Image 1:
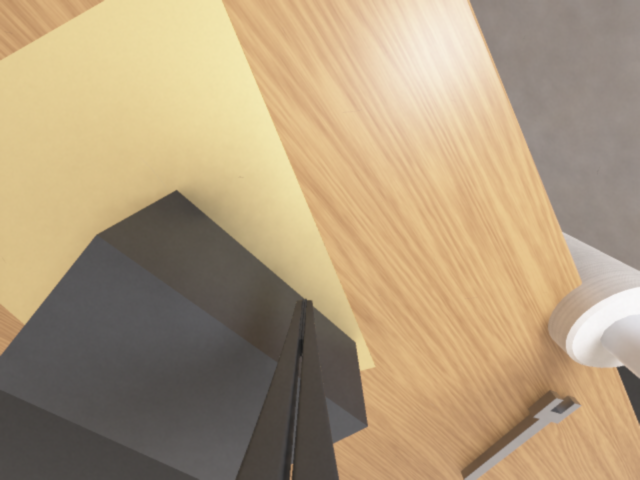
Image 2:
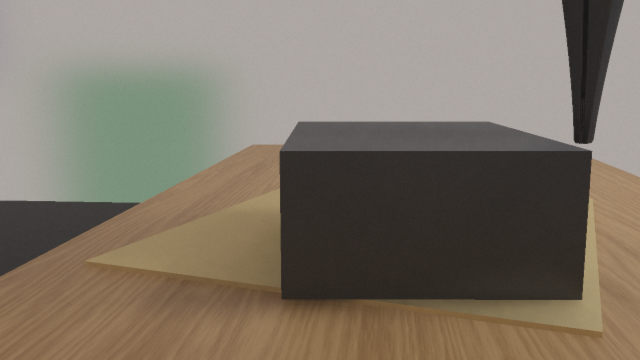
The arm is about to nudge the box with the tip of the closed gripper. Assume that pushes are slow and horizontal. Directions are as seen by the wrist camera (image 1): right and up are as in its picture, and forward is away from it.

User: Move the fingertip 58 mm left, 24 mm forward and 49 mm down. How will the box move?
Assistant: It slides along with almost no turn.

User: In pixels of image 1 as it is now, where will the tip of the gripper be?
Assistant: (217, 372)

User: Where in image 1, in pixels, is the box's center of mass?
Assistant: (206, 357)

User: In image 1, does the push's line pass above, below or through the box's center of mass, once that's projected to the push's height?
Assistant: Through it

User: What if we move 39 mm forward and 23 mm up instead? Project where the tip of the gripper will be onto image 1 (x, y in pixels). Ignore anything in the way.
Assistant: (308, 259)

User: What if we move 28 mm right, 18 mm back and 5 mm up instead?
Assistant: (361, 306)
